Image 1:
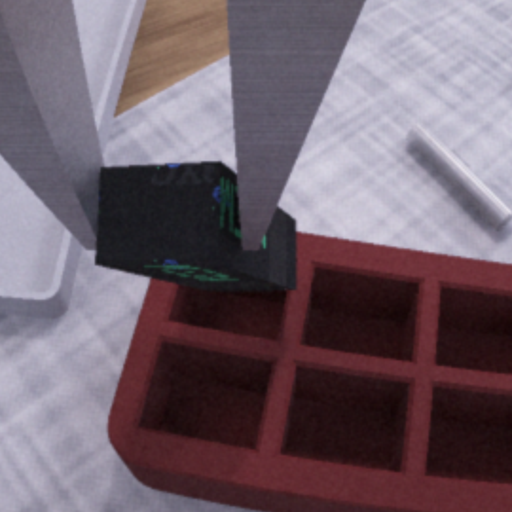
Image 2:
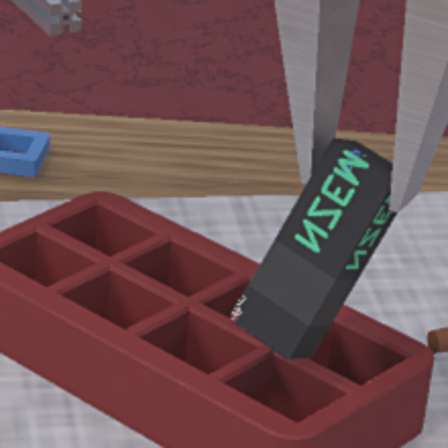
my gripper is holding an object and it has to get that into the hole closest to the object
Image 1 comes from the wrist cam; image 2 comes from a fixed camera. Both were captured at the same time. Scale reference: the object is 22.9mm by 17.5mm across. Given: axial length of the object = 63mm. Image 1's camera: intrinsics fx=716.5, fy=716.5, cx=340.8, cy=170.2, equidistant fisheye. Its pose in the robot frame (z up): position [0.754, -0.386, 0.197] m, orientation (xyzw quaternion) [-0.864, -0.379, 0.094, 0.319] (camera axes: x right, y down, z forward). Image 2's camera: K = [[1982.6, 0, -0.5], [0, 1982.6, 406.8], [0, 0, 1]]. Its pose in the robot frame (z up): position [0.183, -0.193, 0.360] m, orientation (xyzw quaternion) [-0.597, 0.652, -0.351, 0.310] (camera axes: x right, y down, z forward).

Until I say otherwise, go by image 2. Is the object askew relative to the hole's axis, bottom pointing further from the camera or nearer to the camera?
nearer

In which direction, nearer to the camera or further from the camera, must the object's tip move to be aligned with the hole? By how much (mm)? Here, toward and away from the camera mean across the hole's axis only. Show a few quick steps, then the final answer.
Image 2: bottom at [269, 339], hole at [285, 385]
Image 1: bottom at [253, 256], hole at [231, 289]
Let g be the gap along the axis, d the offset away from image 2's camera, and s the offset to the right in image 2
s ≈ -6.2 mm
In image 2 it looks 13.2 mm out along the axis: 0.84 g + 0.54 d = 13.2
In image 1 it looks 7.8 mm out along the axis: 0.49 g - 0.83 d - 0.28 s = 7.8
Solving: g = 14.8 mm, d = 1.4 mm
Final answer: 1.4 mm nearer

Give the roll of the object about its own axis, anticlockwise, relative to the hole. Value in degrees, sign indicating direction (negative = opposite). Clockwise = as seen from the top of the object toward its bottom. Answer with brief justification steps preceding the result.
Across its bottom, its midline runs from [242, 320] to [297, 358]
Matched to the hole, that would run from [244, 320] to [295, 358]
So it's rolled about 8° anticlockwise
Final answer: 8

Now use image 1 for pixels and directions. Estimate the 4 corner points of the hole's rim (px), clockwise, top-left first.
[189, 243], [293, 261], [277, 339], [167, 318]

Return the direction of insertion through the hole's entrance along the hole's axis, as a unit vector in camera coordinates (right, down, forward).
[-0.08, 0.62, 0.78]

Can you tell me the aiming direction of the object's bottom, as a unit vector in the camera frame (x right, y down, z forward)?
[0.15, 0.23, 0.96]

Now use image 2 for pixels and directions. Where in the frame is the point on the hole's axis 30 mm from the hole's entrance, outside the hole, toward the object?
[295, 301]

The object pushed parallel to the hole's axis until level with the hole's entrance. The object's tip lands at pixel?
[265, 380]

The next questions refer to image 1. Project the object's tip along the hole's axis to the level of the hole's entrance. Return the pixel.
[254, 285]
